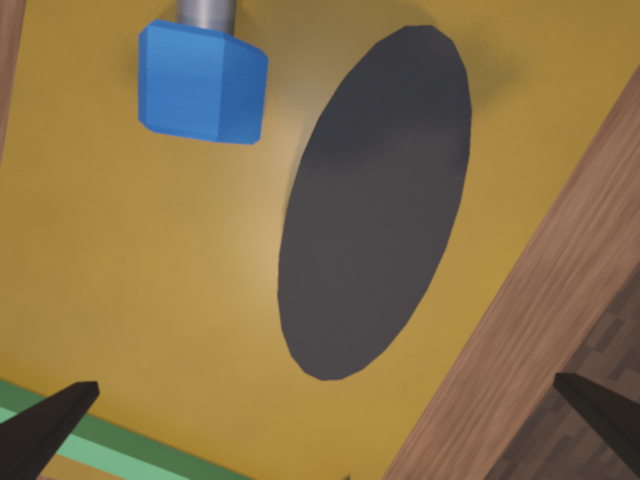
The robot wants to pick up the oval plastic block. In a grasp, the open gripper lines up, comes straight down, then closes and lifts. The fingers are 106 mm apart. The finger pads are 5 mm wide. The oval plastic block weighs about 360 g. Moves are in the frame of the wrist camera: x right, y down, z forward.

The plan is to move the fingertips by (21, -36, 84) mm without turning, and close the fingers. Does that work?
No
